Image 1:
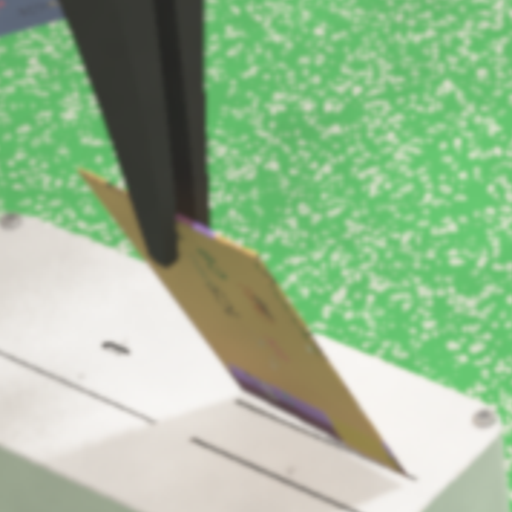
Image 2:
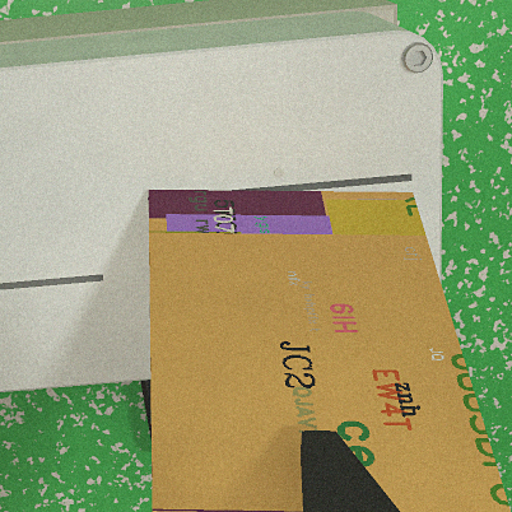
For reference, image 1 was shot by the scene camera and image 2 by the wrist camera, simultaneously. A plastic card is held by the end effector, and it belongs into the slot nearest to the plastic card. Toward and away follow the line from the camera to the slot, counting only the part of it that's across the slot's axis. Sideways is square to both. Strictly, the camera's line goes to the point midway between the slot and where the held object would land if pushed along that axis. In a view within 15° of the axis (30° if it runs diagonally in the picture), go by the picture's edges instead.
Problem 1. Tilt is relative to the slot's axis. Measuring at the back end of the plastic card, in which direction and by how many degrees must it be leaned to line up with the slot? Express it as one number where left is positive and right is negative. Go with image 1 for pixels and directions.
-17°

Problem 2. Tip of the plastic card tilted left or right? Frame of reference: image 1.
Right

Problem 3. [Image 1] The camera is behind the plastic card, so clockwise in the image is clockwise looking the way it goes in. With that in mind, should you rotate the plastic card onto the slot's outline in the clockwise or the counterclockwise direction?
Rotate it in the counterclockwise direction.

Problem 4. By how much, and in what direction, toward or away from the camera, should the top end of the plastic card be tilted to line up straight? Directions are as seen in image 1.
12° away from the camera
